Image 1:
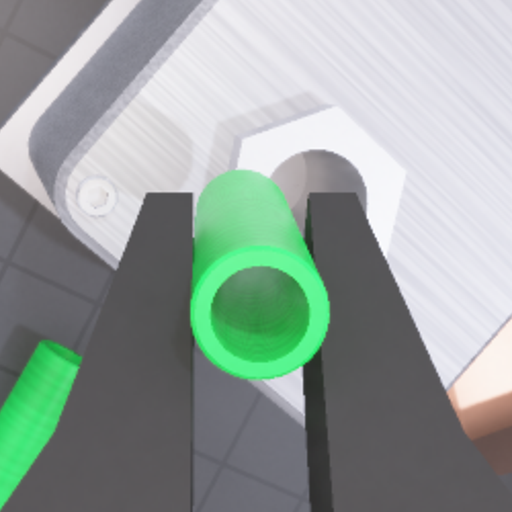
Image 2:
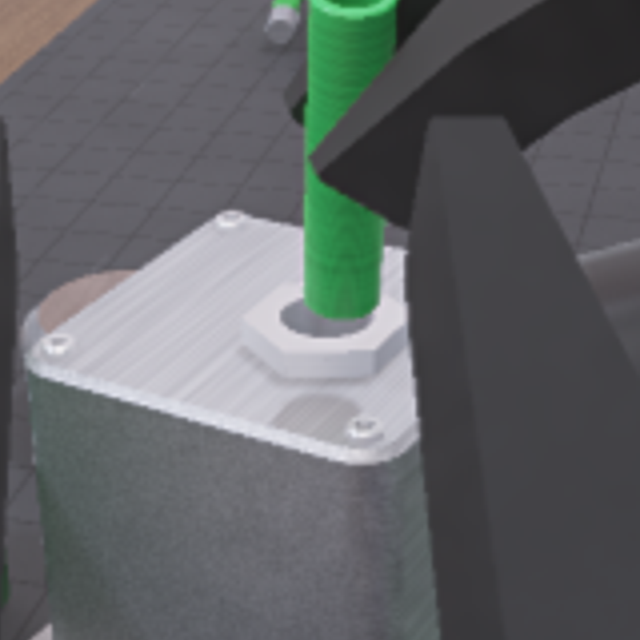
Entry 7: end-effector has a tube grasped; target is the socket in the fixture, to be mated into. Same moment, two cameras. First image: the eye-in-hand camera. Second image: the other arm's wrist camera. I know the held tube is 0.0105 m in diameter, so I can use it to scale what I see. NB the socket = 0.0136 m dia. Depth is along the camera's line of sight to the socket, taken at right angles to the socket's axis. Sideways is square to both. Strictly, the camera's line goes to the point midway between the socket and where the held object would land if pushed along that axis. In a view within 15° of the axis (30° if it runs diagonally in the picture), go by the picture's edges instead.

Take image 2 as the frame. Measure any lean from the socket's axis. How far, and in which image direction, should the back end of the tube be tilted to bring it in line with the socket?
2° to the left
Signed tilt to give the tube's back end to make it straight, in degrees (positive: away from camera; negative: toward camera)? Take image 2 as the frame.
+11°
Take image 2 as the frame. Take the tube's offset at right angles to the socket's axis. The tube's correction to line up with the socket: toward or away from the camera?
Away
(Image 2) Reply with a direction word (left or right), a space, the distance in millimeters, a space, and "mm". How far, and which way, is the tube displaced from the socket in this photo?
right 2.1 mm
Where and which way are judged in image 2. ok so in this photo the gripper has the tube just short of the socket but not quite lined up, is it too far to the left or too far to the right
too far to the right
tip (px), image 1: [241, 215]
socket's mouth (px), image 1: [315, 204]
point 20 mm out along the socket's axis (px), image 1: [369, 233]
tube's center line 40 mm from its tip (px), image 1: [256, 295]
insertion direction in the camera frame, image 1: [-0.20, -0.20, 0.96]
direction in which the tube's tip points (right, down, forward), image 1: [0.00, -0.20, 0.98]
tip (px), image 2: [341, 295]
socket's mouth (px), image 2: [327, 315]
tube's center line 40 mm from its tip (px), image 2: [351, 39]
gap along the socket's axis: 8.8 mm
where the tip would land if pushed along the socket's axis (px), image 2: [342, 352]
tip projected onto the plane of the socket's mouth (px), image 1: [224, 203]
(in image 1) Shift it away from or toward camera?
Away
